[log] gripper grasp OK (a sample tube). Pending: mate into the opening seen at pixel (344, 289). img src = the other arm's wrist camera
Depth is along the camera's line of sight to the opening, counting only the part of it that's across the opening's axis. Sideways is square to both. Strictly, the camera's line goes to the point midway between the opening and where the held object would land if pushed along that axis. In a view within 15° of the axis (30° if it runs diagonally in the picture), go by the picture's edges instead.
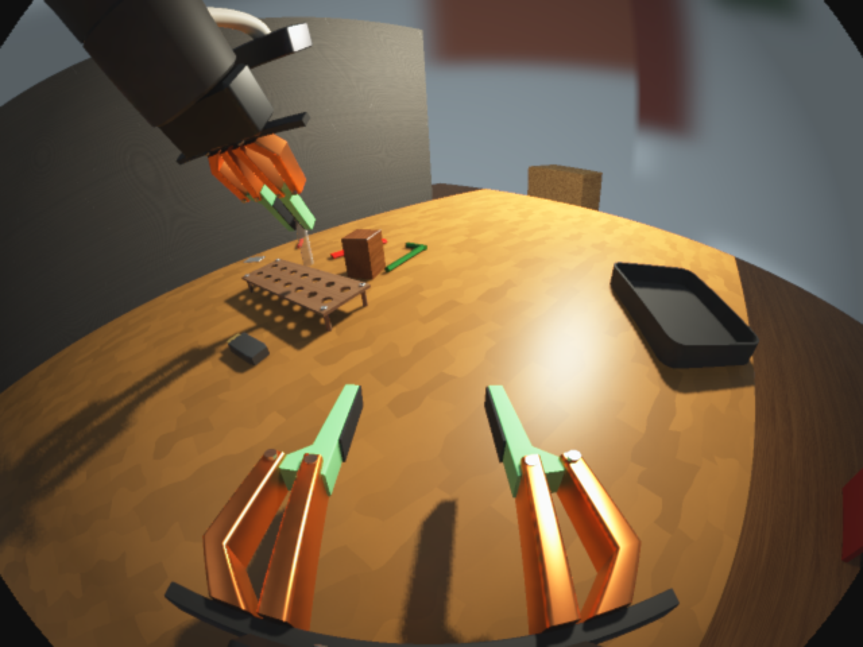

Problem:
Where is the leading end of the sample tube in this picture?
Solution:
(308, 264)

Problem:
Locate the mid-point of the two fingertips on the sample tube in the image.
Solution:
(301, 225)

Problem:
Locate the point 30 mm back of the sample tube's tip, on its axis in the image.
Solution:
(302, 234)

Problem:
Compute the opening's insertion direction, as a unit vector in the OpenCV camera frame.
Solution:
[0.06, 0.85, 0.53]

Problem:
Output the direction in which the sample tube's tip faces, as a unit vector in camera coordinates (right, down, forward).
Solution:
[0.04, 0.84, 0.54]

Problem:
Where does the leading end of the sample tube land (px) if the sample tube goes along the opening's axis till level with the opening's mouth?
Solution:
(313, 282)

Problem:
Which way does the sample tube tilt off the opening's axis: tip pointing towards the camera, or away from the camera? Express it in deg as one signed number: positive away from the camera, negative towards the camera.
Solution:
1

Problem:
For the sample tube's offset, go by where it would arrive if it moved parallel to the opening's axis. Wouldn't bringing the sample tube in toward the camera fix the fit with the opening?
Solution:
Yes
